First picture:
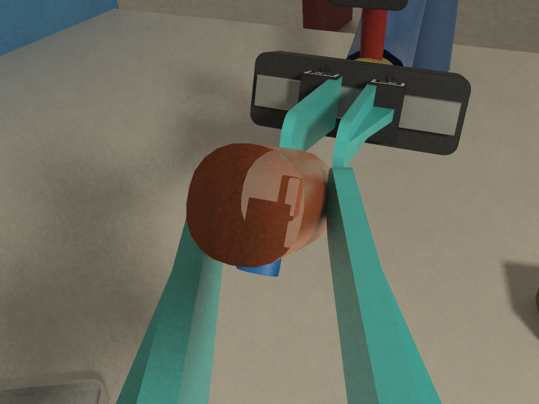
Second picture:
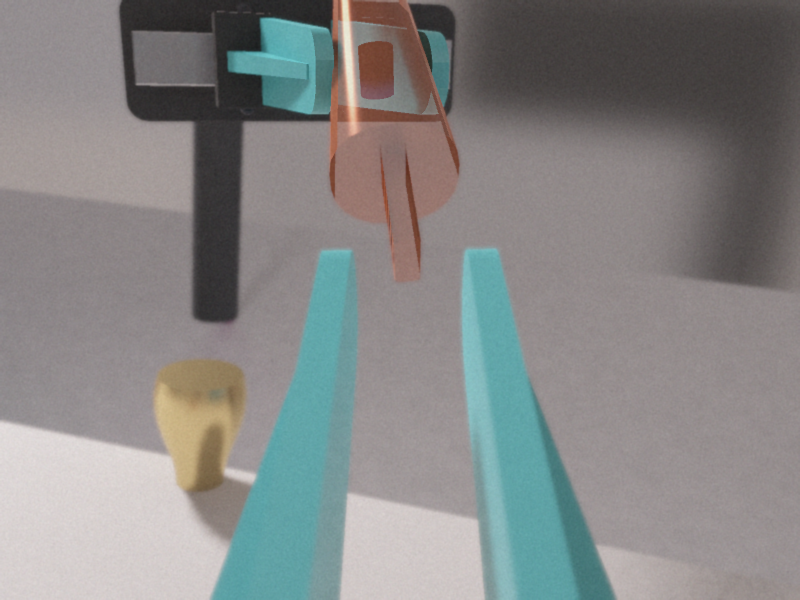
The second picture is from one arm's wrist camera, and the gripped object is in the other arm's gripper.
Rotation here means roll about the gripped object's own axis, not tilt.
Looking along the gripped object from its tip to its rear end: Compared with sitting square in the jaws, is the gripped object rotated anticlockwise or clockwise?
anticlockwise
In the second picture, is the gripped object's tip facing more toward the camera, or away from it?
toward
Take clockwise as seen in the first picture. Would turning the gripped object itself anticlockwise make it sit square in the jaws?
yes
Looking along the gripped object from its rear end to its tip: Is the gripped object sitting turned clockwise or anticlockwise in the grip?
clockwise
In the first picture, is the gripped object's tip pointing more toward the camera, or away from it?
away
